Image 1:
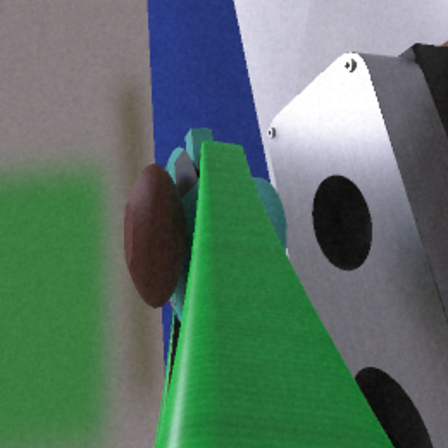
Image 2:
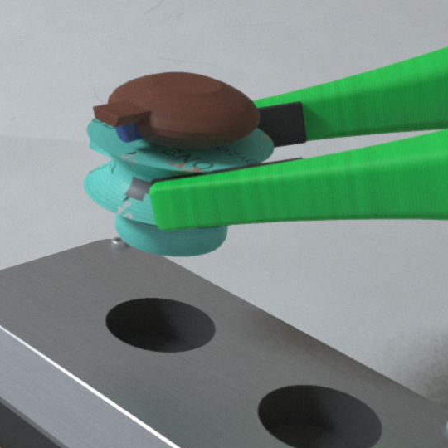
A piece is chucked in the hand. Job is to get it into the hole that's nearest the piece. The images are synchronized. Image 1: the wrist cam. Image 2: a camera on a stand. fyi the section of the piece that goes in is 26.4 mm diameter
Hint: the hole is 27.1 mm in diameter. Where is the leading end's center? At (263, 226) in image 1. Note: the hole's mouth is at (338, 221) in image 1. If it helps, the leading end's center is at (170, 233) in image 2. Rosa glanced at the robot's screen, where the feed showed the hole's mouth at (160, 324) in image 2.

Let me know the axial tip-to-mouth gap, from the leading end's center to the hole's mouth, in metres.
0.0244 m
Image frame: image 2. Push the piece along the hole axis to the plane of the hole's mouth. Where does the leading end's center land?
(160, 324)
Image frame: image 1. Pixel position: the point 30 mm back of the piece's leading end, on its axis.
(154, 232)
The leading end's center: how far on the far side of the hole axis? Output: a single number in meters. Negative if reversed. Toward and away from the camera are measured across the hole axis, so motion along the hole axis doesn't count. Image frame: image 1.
0.0000
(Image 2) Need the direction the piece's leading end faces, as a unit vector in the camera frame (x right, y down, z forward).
[-0.09, 0.88, 0.47]
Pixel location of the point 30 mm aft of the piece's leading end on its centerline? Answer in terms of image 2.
(183, 110)
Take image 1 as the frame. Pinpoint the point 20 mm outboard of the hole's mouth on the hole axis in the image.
(277, 225)
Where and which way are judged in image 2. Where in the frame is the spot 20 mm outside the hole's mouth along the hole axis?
(168, 250)
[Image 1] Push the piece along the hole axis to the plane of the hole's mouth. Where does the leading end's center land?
(338, 221)
